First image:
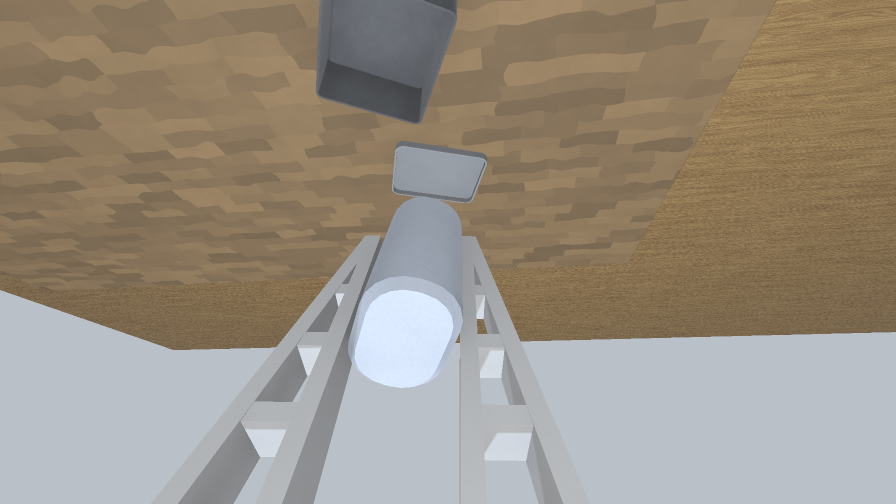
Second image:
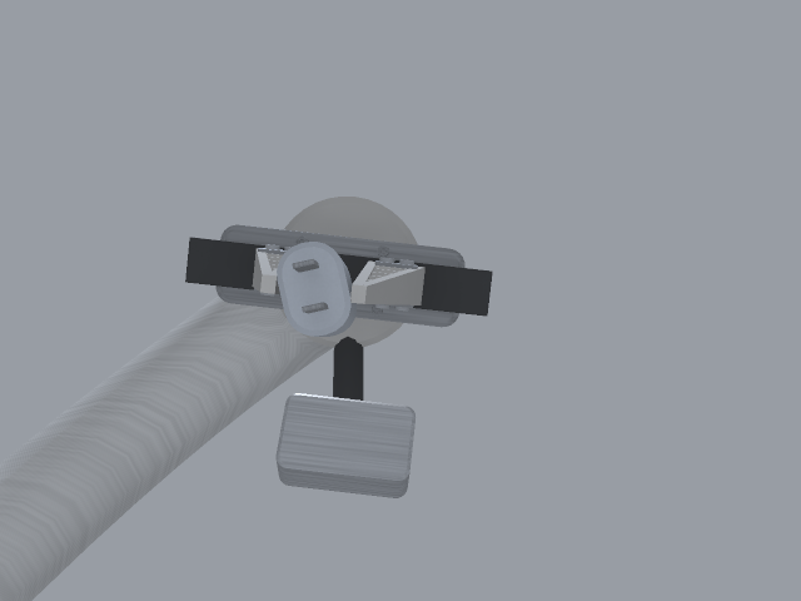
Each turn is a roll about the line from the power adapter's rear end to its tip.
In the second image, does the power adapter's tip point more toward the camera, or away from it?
toward
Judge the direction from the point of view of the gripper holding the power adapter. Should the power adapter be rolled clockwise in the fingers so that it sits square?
no
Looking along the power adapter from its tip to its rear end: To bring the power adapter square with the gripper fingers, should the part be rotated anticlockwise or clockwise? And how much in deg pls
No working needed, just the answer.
clockwise, 19 degrees
